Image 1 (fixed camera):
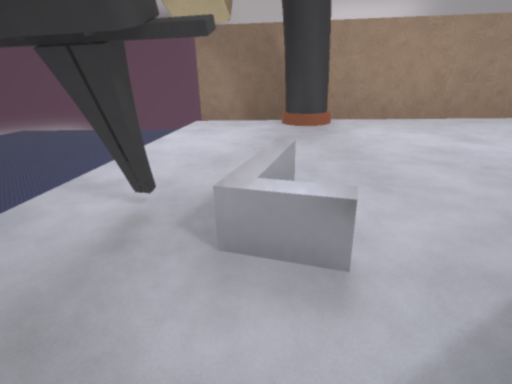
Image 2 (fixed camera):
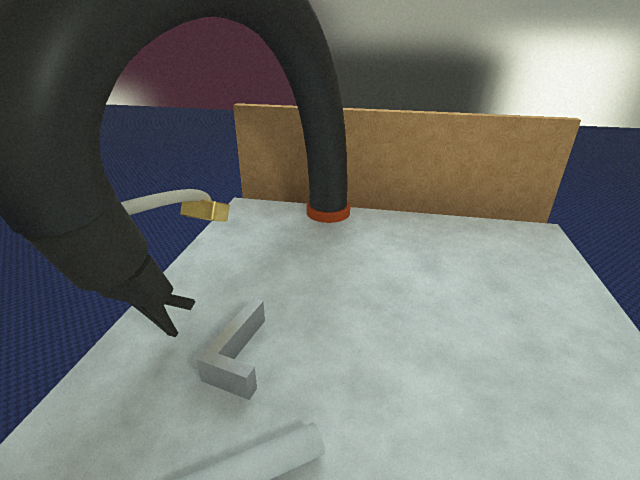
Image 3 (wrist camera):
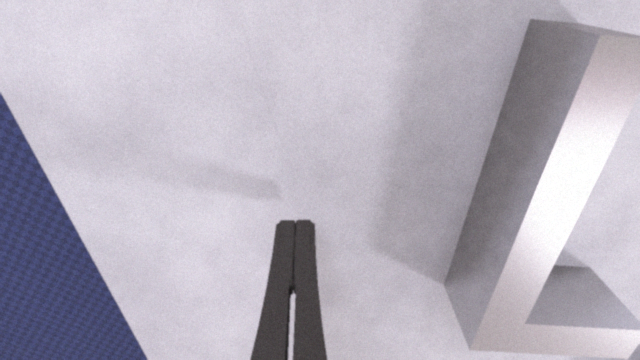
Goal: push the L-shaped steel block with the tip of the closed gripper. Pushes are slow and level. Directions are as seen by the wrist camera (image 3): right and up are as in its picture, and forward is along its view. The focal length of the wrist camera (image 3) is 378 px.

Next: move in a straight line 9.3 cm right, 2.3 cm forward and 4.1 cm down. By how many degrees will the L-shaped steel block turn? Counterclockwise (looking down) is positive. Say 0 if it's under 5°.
26

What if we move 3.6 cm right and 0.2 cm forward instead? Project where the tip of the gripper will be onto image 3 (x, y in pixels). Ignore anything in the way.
(391, 224)
